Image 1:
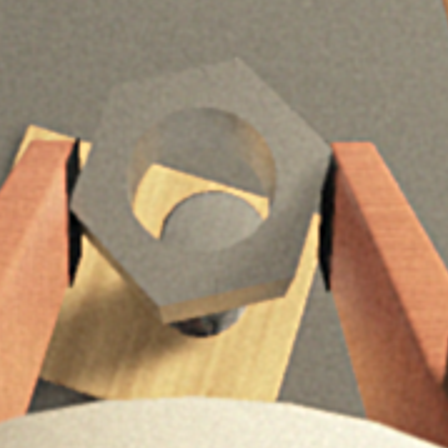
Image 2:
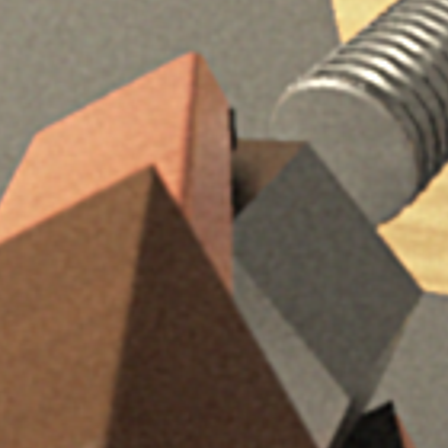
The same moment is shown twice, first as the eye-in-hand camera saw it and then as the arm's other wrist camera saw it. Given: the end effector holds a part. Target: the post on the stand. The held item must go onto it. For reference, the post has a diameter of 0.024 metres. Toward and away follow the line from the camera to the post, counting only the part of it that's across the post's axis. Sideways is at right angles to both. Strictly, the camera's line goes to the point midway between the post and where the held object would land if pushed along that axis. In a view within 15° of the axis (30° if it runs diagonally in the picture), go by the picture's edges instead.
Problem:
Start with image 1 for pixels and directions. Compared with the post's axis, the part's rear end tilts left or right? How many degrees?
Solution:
2° left
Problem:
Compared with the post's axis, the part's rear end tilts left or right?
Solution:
Left
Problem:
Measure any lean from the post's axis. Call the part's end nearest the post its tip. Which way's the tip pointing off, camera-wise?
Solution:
Away from the camera.
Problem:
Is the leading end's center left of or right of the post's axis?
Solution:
Left
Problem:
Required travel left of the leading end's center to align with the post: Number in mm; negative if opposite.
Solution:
-4
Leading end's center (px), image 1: (201, 209)
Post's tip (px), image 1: (215, 242)
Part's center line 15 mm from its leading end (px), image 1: (201, 187)
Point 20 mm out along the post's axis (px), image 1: (222, 214)
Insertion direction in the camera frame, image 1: [0.03, 0.40, 0.92]
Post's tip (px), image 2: (338, 157)
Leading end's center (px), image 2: (263, 271)
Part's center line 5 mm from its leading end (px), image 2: (244, 294)
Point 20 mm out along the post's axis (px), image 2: (261, 231)
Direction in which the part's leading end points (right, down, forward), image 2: [0.51, -0.53, 0.68]
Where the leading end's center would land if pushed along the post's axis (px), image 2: (351, 183)
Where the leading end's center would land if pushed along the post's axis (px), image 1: (195, 242)
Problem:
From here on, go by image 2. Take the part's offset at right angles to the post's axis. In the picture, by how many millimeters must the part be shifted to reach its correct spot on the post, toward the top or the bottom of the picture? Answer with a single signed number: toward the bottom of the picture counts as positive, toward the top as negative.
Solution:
-4 mm
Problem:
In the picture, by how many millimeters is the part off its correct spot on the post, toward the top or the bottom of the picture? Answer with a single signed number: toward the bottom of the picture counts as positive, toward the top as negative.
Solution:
+4 mm
